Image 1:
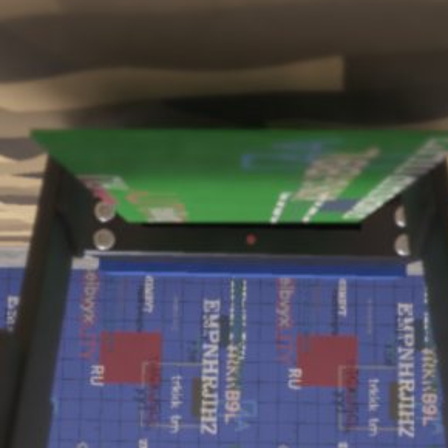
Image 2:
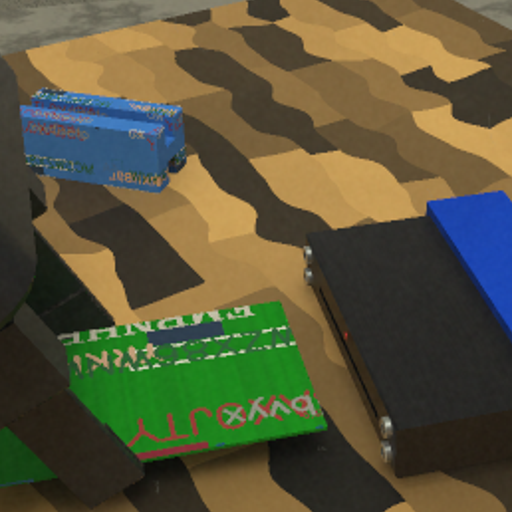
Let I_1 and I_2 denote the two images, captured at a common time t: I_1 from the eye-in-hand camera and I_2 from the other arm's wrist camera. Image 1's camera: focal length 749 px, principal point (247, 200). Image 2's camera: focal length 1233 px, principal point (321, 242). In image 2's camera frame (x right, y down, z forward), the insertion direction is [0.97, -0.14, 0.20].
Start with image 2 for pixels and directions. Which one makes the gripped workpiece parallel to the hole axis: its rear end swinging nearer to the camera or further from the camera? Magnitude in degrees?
nearer, 1.0 deg
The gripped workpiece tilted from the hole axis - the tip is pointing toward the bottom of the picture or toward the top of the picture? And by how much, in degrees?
down, 0.1 deg
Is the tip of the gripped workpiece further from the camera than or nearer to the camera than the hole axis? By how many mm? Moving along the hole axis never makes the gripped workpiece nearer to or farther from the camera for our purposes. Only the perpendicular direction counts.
nearer, 2 mm
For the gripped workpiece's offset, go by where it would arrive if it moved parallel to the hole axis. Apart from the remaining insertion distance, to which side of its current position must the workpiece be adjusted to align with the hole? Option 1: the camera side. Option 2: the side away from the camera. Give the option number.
2
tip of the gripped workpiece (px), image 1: (243, 219)
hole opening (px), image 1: (251, 224)
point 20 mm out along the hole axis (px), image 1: (251, 214)
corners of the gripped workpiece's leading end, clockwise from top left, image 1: (134, 217), (351, 218), (351, 221), (133, 221)
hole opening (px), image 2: (346, 348)
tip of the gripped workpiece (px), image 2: (302, 360)
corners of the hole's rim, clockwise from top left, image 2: (320, 286), (377, 413), (377, 420), (320, 293)
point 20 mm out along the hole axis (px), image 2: (268, 361)
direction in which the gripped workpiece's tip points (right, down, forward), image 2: [0.97, -0.14, 0.18]
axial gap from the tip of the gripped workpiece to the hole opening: 12 mm
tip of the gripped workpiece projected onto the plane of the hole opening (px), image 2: (348, 352)
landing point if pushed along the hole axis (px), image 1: (243, 225)
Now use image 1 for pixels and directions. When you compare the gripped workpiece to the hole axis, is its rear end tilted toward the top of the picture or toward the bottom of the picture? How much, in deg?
up, 0.5 deg
